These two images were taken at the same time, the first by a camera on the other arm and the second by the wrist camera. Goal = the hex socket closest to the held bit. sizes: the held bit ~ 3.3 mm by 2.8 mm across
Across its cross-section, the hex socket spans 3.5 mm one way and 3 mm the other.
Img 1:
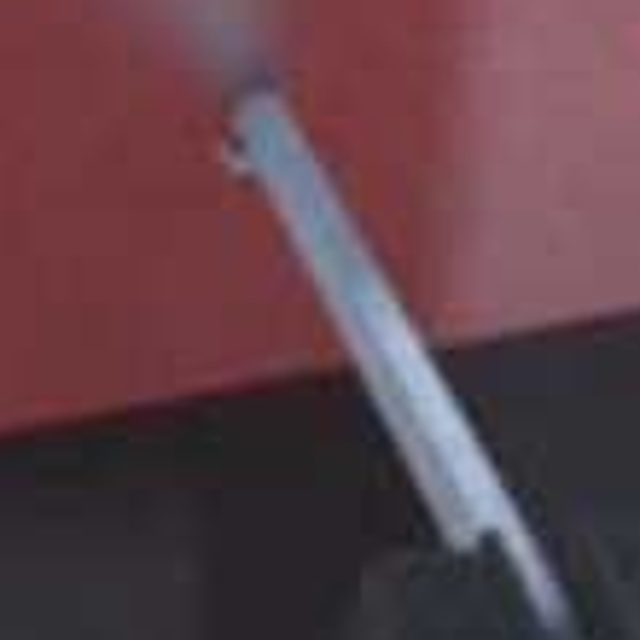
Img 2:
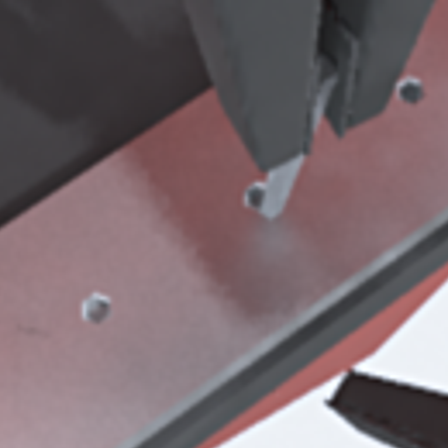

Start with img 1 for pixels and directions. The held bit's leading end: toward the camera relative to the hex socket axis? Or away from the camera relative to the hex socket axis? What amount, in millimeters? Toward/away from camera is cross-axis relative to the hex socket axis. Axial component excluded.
Toward, 2.4 mm

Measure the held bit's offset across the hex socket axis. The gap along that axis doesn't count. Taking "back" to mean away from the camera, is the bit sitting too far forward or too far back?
too far forward

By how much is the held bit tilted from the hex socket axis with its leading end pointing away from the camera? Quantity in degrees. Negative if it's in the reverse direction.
7.2

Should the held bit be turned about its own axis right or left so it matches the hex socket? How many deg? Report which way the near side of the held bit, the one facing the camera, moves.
Unclear from this view: somewhere between 22.0° left and 8.0° right. I'd look again from closer, or from another side.
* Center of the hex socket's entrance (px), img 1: (253, 140)
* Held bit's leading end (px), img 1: (259, 117)
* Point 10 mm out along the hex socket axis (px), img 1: (302, 252)
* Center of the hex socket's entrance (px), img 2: (258, 196)
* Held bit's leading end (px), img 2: (270, 207)
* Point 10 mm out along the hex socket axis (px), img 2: (258, 170)
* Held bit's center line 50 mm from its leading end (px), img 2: (314, 87)
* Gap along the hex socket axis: 1.4 mm
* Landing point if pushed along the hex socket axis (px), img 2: (270, 210)
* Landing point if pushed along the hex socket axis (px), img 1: (253, 102)

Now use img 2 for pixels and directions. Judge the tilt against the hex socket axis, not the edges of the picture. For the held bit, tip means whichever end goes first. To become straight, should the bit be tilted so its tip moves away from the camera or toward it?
It should be tilted so its tip moves toward the camera.

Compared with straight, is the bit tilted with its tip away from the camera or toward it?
It's tilted with its tip away from the camera.

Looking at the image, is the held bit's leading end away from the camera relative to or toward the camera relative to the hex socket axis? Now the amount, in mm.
Toward, 2.0 mm

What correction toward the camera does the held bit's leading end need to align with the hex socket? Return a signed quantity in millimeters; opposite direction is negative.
-2.0
